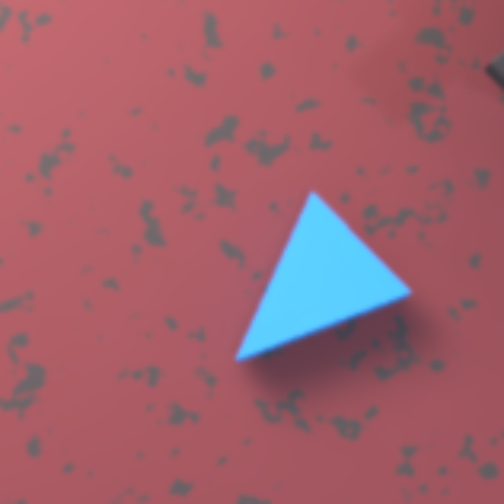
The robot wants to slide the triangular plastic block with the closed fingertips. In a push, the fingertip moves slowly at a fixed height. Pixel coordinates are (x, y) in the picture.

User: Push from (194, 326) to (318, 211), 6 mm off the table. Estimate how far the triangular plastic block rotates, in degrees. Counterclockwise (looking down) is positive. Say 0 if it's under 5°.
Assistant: -18
